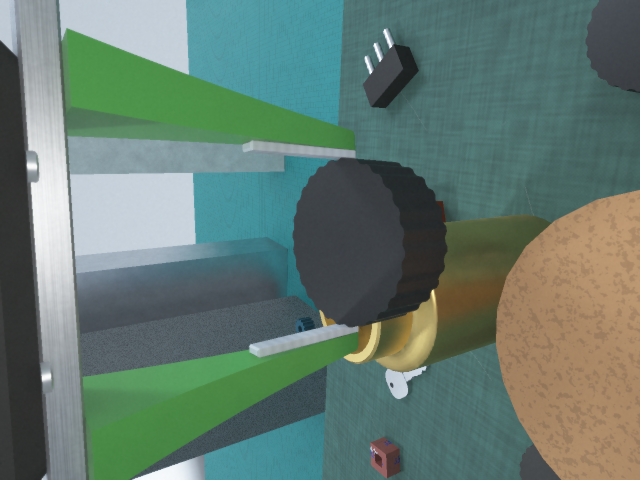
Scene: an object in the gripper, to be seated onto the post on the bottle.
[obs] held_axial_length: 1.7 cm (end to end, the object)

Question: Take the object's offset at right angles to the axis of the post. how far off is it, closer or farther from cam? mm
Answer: closer, 33.9 mm
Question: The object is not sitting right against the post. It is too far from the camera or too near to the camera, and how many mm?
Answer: Too near to the camera, by 33.9 mm.
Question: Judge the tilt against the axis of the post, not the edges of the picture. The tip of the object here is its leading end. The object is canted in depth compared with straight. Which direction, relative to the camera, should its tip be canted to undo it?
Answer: Toward the camera
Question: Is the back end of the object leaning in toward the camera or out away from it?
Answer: toward
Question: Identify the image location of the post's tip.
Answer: (344, 308)
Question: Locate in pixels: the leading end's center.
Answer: (381, 239)
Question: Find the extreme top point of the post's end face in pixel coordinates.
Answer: (335, 256)
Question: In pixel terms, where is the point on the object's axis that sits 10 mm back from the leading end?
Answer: (357, 241)
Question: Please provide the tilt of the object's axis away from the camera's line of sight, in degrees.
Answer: 43.9
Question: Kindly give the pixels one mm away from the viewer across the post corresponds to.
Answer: 1.4
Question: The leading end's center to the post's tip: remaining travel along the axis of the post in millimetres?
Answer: 3.5 mm
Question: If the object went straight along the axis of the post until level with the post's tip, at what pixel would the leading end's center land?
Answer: (390, 238)
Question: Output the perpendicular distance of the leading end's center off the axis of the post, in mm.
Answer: 39.7
